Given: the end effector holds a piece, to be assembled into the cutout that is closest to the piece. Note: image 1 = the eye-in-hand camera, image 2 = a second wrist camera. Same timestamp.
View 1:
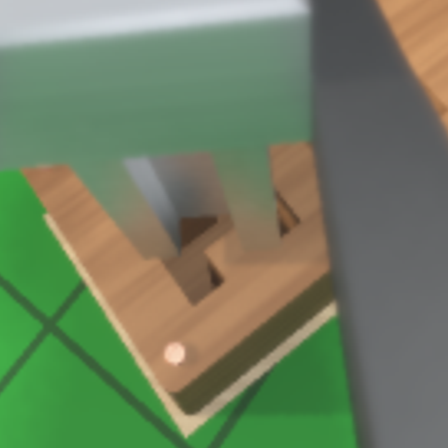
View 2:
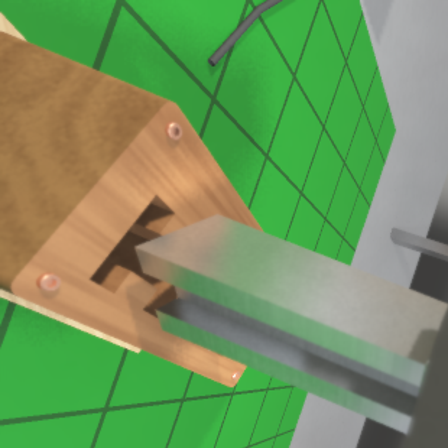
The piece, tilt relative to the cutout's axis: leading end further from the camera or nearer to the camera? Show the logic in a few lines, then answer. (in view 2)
If it were straight, the piece would be seen about 53° from end-on
It's seen about 49° from end-on
Its back end leans 53 - 49 = 4° nearer to the camera, so its leading end points further from the camera
Final answer: further

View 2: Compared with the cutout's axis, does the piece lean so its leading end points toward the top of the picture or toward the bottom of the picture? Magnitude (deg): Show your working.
Leading end at (188, 270)
50 mm back along its center line: (341, 332)
If it were straight, that would be at (343, 336)
The difference has a component of 2.6 px toward the top of the picture
At about 3.49 px/mm, that's 2.6 / 3.49 = 0.7 mm
Its back end leans asin(0.7 / 50) = 1° that way, so its leading end points toward the bottom of the picture
Final answer: down, 1°

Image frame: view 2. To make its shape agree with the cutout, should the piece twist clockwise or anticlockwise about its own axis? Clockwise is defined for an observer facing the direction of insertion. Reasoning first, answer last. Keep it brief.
Across its leading end, its midline runs from (178, 230) to (197, 306)
Matched to the cutout, that would run from (158, 246) to (213, 290)
So it's rolled about 33° clockwise
Final answer: anticlockwise

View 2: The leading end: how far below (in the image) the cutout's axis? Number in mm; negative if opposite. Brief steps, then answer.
Leading end at (188, 270), cutout at (158, 262)
Gap along the axis ≈ 7.5 mm
Pushed straight in, it lands at (165, 260)
Its miss has a component of 3.9 px toward the top of the picture
Scale that way ≈ 3.44 px/mm
Offset = 3.9 / 3.44 = 1.1 mm
Final answer: -1.1

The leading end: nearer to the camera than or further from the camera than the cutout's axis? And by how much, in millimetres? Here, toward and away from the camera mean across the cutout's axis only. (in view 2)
further, 2.1 mm

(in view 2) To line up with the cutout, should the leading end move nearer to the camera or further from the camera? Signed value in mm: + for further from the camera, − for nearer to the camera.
-2.1

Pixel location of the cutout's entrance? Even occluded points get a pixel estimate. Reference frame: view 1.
(206, 208)

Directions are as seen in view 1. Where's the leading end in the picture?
(207, 186)

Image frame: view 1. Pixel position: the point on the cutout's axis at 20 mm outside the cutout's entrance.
(201, 178)

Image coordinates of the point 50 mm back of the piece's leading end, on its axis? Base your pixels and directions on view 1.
(173, 98)

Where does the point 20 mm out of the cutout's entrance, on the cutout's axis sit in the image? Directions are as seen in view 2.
(221, 288)

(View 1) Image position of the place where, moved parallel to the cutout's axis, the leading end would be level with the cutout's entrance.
(209, 197)
